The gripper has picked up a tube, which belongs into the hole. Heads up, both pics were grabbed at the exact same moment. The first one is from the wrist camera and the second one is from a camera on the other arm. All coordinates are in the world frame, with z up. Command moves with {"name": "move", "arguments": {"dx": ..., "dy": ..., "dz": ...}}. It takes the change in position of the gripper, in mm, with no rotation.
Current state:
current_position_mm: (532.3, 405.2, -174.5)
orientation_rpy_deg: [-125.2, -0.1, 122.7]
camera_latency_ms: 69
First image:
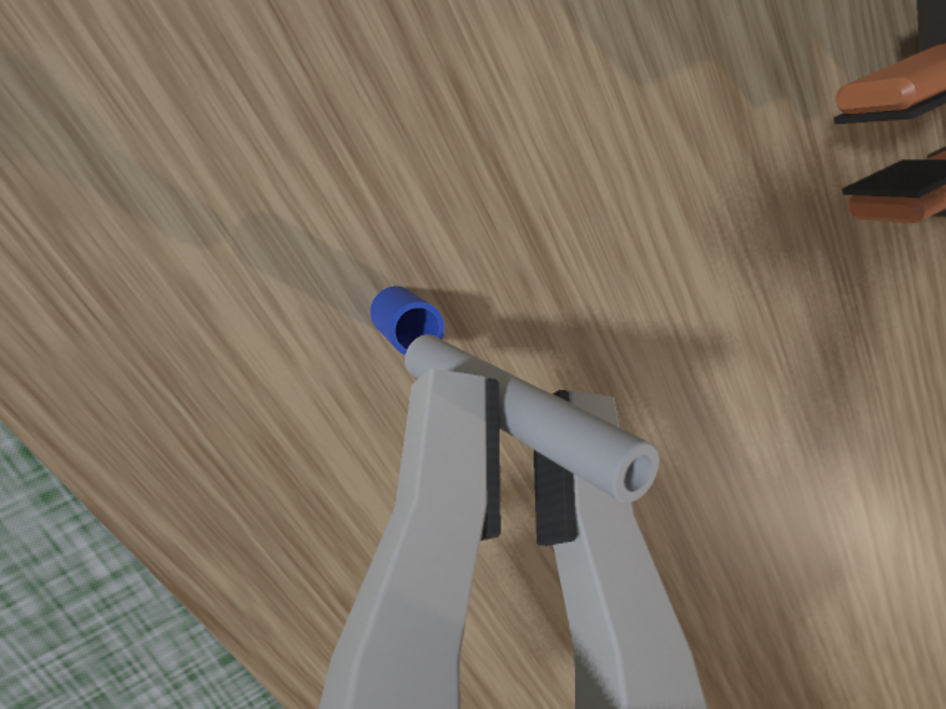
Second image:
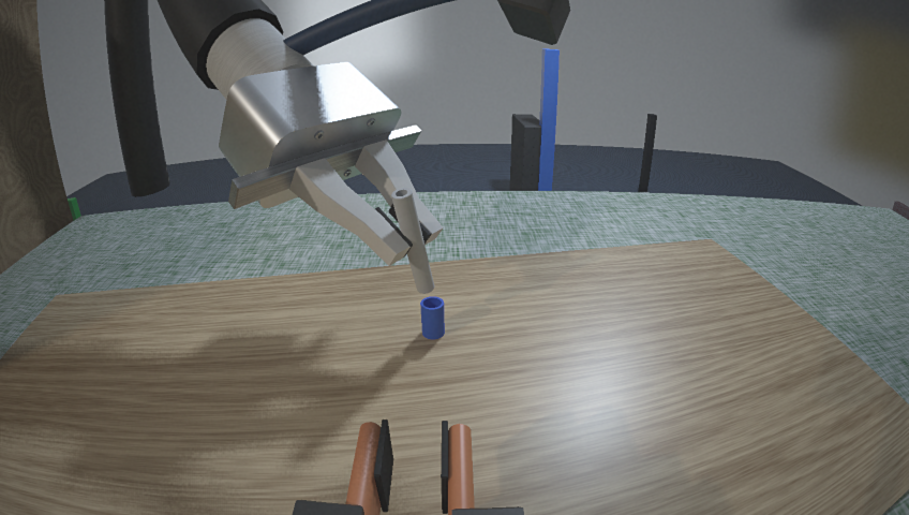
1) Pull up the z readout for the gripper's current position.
-174.5
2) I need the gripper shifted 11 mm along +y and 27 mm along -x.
{"name": "move", "arguments": {"dx": -27.0, "dy": 11.0, "dz": 0.0}}
